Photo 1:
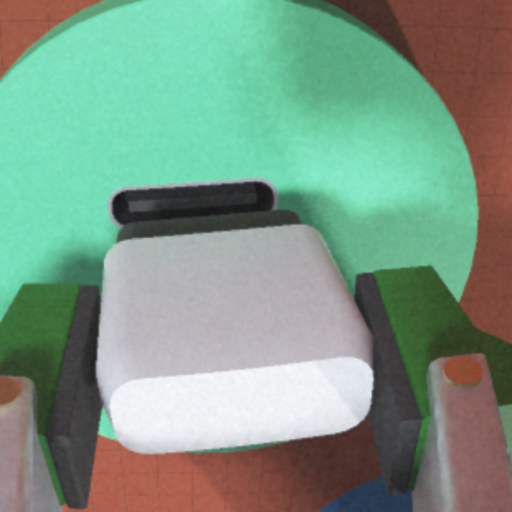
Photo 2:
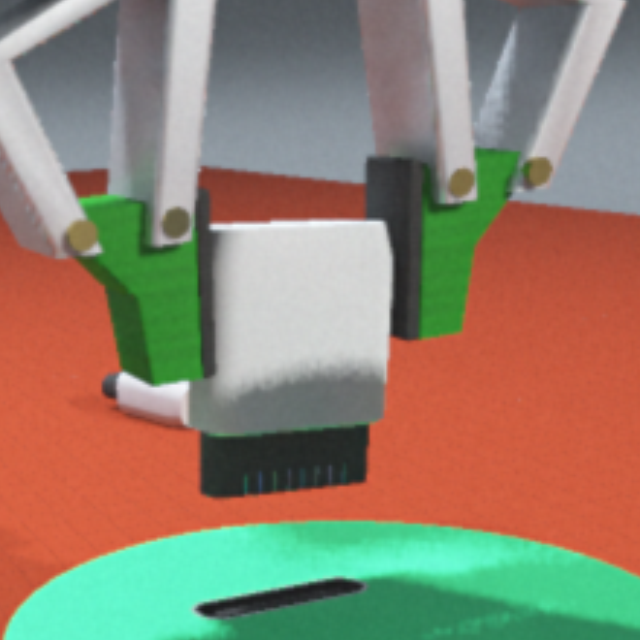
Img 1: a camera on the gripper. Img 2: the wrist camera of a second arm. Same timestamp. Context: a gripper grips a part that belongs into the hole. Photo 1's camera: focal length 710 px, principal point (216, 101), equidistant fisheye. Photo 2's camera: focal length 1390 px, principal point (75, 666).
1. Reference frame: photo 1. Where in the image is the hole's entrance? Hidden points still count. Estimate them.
(192, 204)
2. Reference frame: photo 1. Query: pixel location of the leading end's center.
(209, 235)
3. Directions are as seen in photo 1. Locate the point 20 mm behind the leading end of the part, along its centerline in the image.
(222, 300)
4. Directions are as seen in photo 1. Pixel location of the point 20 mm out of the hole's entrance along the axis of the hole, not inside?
(195, 259)
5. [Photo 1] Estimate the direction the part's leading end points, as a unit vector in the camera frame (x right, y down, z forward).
[-0.10, -0.30, 0.95]
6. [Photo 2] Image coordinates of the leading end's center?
(283, 487)
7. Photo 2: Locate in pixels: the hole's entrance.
(280, 597)
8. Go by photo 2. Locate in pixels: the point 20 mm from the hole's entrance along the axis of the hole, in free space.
(281, 487)
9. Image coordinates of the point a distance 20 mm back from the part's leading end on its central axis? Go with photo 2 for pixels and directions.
(287, 371)
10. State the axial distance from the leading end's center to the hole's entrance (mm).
18.8
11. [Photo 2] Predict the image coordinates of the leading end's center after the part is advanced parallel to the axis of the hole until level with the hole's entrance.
(283, 588)
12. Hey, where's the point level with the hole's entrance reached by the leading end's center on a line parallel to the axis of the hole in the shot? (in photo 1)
(205, 186)
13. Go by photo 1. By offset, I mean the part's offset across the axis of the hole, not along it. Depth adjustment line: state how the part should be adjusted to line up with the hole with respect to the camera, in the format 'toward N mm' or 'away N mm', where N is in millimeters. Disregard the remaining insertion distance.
away 3.8 mm
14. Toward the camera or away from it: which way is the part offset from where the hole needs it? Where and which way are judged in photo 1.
Toward
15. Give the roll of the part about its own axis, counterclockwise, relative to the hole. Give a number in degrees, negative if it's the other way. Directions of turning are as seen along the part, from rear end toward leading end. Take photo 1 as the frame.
-1
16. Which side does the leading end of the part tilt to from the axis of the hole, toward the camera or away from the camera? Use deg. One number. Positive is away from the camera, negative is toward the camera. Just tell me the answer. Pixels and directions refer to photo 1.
2
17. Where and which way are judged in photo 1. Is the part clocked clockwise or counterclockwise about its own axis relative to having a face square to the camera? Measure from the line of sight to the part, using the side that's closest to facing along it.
Clockwise
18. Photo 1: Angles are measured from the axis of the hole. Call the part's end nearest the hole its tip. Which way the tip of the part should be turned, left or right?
It should be turned to the right.
